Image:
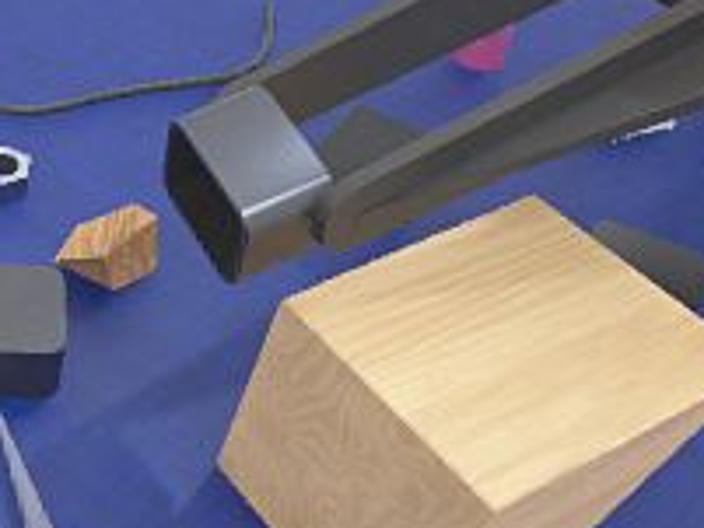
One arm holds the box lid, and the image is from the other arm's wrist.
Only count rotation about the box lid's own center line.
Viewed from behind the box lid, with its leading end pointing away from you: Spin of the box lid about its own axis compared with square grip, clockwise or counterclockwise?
counterclockwise

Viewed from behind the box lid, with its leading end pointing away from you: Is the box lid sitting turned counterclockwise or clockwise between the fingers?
counterclockwise
